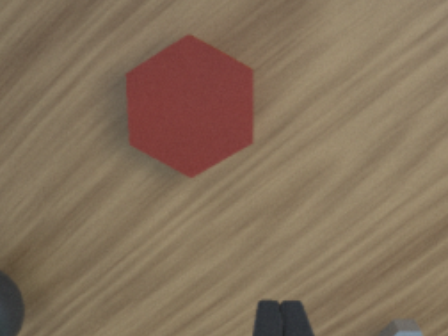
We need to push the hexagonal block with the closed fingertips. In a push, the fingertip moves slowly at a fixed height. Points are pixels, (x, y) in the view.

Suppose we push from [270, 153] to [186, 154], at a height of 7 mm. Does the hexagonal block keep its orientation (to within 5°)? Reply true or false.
false

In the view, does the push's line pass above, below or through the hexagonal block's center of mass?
Below it

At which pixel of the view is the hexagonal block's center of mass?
[190, 106]

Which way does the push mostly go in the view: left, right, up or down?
left
